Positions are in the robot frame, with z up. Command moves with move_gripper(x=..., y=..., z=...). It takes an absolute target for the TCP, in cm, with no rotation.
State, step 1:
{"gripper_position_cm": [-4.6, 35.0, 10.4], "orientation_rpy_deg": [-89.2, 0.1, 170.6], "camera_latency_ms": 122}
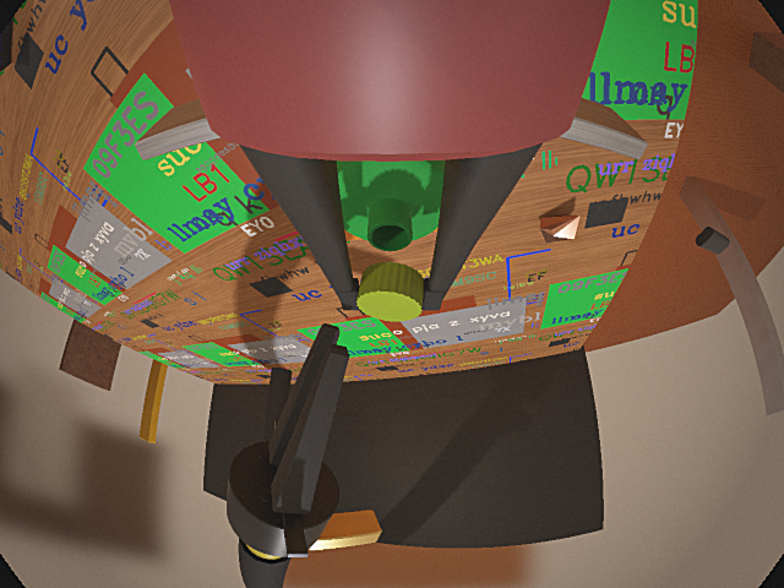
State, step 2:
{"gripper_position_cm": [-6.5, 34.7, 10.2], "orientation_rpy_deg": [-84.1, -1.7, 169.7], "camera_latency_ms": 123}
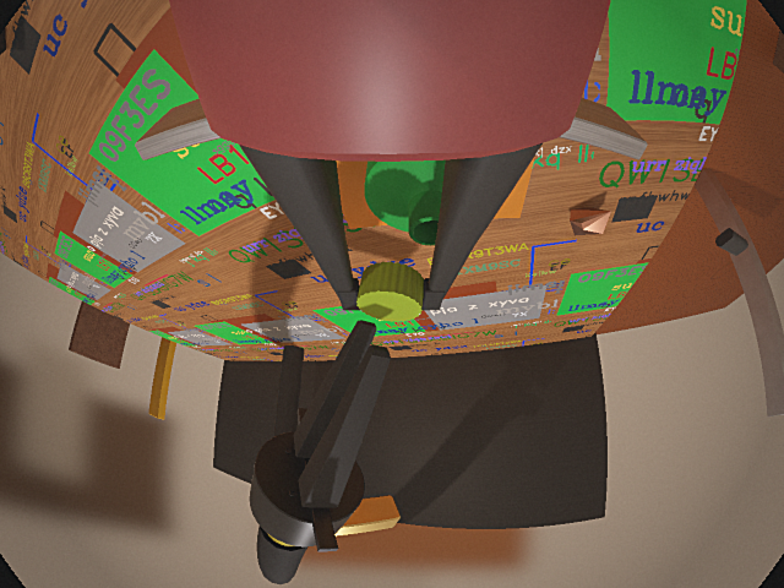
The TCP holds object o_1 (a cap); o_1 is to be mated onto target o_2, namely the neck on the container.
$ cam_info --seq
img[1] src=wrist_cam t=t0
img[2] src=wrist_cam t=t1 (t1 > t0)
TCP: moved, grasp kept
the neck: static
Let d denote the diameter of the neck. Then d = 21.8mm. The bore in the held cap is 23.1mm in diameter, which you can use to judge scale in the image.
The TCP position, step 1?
[-4.6, 35.0, 10.4]
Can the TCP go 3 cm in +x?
move_gripper(x=-3.5, y=34.7, z=10.2)
